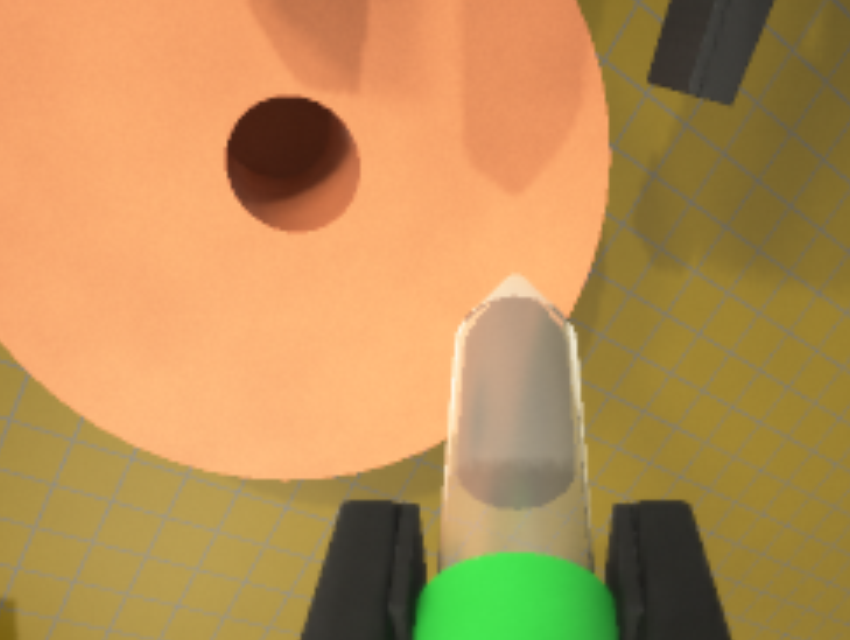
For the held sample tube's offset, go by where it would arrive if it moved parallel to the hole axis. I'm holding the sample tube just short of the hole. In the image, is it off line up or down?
down

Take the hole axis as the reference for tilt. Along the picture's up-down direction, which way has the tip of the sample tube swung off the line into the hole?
Upward

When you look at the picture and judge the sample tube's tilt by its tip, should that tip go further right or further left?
The tip should go further left.

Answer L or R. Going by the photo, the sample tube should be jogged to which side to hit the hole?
L

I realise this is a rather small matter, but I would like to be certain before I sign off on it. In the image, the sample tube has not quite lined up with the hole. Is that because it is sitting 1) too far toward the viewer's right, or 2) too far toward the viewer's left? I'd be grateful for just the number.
1

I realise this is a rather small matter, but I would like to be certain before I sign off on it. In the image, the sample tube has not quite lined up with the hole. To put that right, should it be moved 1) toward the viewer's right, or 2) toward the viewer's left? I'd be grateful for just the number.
2
